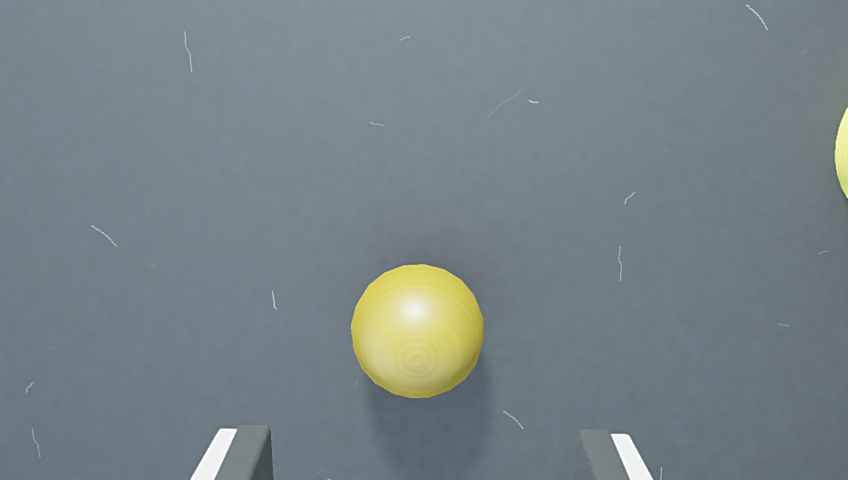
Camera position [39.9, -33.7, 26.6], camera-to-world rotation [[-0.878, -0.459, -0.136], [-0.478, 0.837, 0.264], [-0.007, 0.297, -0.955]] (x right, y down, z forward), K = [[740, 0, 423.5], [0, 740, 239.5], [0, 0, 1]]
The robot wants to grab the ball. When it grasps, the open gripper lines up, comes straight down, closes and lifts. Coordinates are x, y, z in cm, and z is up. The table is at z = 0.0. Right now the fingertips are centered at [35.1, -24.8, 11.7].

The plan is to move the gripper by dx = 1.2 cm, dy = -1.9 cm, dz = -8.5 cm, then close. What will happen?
A finger catches its edge, and pushes it aside.
